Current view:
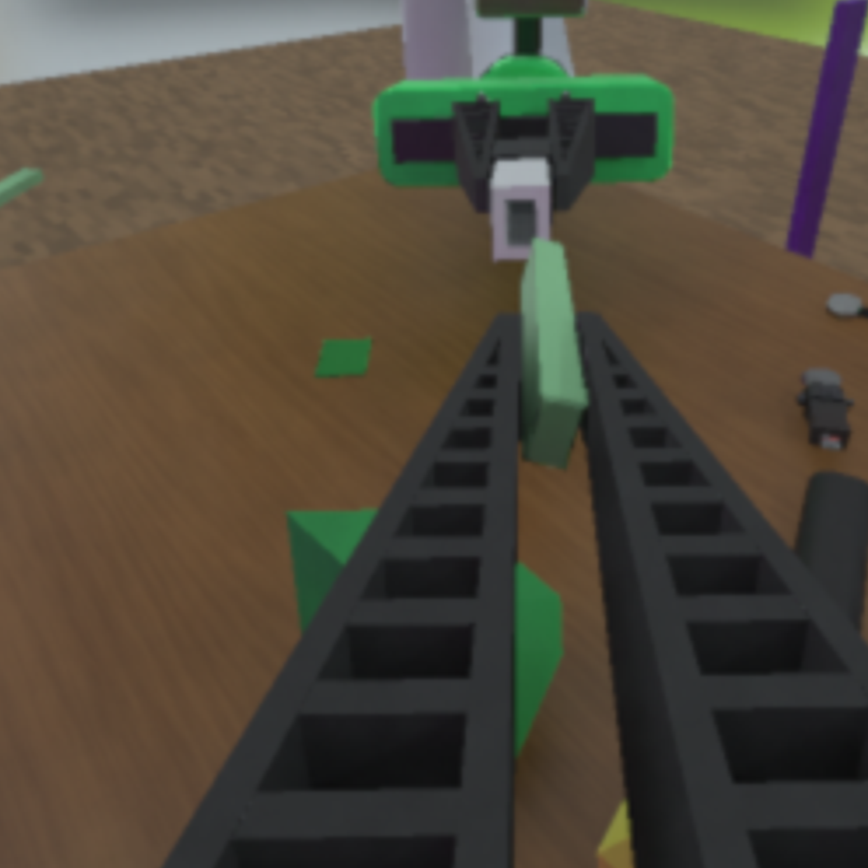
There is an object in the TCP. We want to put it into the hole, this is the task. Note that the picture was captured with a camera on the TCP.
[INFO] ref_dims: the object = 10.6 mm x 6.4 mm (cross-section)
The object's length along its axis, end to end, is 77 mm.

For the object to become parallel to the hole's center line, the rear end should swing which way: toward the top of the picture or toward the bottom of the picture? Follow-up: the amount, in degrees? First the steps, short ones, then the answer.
Leading end at (541, 262)
50 mm back along its center line: (548, 353)
If it were straight, that would be at (545, 349)
The difference has a component of 4.0 px toward the bottom of the picture
At about 5.6 px/mm, that's 4.0 / 5.6 = 0.7 mm
Its rear end leans asin(0.7 / 50) = 1° that way, so its leading end points toward the top of the picture
=> Up, 1°
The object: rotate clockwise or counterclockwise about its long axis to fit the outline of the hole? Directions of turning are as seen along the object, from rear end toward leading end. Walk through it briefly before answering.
Across its leading end, its midline runs from (530, 260) to (552, 265)
Matched to the hole, that would run from (530, 263) to (553, 262)
So it's rolled about 16° clockwise
=> Counterclockwise
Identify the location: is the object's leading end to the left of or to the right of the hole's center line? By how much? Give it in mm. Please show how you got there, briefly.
Leading end at (541, 262), hole at (521, 223)
Gap along the axis ≈ 27.1 mm
Pushed straight in, it lands at (540, 232)
Its miss has a component of 19.2 px right
Scale that way ≈ 3.95 px/mm
Offset = 19.2 / 3.95 = 4.9 mm
=> Right, 4.9 mm
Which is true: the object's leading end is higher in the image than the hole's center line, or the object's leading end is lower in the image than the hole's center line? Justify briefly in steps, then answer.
Leading end at (541, 262), hole at (521, 223)
Gap along the axis ≈ 27.1 mm
Pushed straight in, it lands at (540, 232)
Its miss has a component of 9.4 px toward the bottom of the picture
Scale that way ≈ 3.88 px/mm
Offset = 9.4 / 3.88 = 2.4 mm
=> Lower
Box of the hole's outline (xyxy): [504, 199, 537, 247]
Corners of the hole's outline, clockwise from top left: (504, 199), (536, 199), (537, 246), (506, 247)
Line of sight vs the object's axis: 17°
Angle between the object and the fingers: 1°
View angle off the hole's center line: 14°
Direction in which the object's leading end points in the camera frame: [-0.03, -0.41, 0.91]
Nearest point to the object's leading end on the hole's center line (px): (519, 252)
